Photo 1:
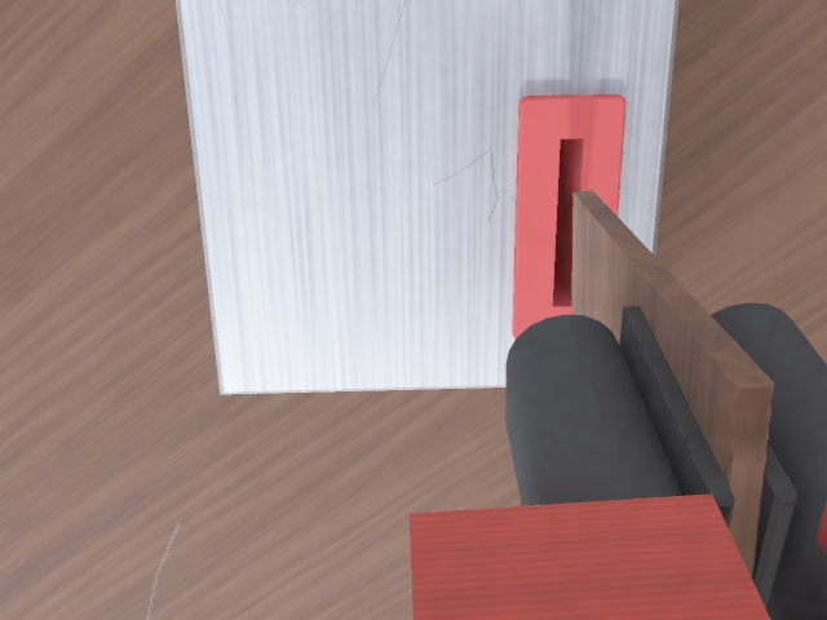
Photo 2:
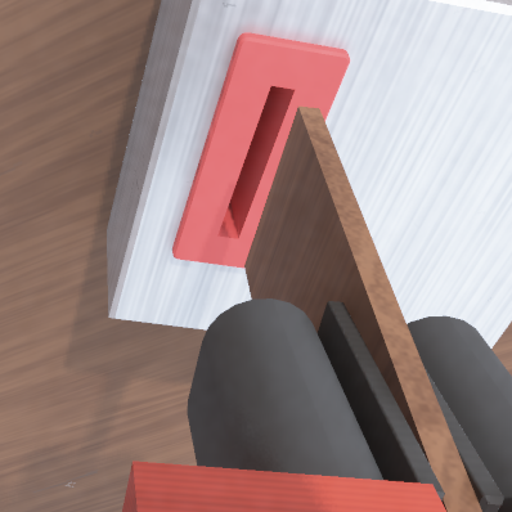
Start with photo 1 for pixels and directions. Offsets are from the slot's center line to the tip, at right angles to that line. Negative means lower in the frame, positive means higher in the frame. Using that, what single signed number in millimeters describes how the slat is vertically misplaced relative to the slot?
-5.0 mm
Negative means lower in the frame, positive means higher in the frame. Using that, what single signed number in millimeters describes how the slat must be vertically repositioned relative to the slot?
+5.0 mm
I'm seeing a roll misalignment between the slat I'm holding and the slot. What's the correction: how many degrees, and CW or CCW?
2° CW
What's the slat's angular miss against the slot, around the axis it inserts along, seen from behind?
2 degrees counterclockwise
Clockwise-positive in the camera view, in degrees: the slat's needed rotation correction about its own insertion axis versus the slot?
2°
